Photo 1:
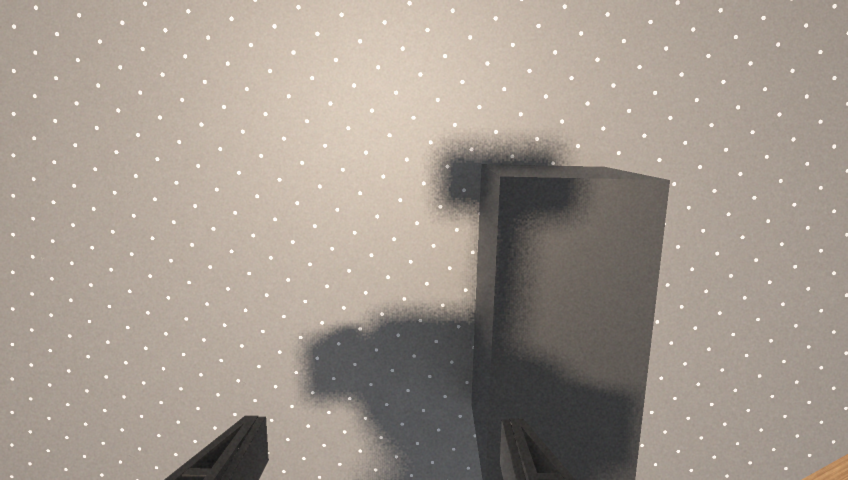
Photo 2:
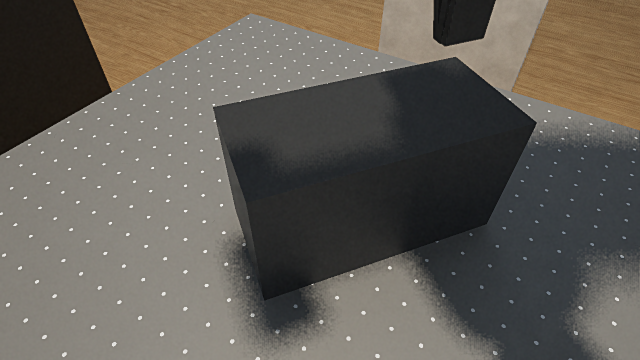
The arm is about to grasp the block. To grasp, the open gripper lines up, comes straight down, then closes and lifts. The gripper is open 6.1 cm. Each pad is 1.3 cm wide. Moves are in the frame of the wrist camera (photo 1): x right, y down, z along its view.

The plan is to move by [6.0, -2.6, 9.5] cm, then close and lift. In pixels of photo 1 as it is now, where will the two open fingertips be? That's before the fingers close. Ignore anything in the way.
[465, 298] and [603, 299]

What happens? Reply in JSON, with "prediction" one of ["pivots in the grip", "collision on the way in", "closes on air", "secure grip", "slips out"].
{"prediction": "secure grip"}
